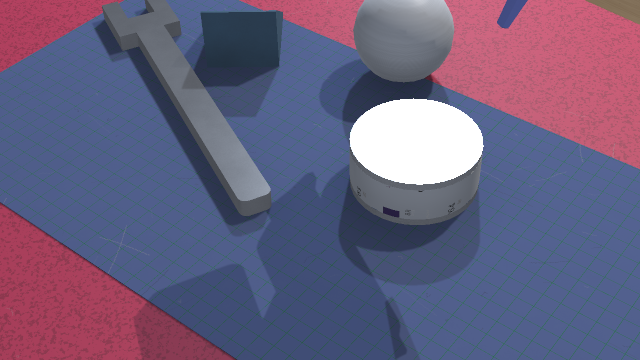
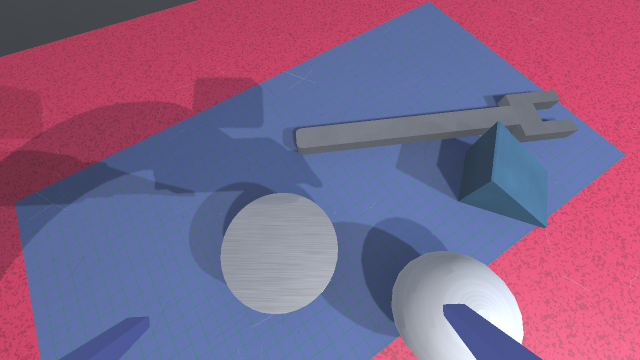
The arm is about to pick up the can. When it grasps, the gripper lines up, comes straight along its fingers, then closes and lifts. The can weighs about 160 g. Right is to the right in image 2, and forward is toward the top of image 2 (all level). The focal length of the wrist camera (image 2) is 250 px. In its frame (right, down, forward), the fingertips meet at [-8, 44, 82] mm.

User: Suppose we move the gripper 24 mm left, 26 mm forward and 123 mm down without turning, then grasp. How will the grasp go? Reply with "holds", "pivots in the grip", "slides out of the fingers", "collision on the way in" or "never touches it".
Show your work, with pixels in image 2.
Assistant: Open fingertips: [226, 264] and [342, 259]
Their height above the table: 6 mm
Way in: clear.
The fingers overlap it by 33 mm from their tips.
Width at the pads: 83 mm
Once gripped, the pads press on it about 10° from head-on.
Weight: about 160 g
Center of mass: [283, 250]
The pads can hold that.
Answer: holds

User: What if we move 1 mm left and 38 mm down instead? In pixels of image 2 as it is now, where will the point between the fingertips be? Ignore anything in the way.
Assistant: [301, 305]

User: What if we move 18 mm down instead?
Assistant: [300, 309]

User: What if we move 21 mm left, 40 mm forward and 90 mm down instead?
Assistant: [283, 237]
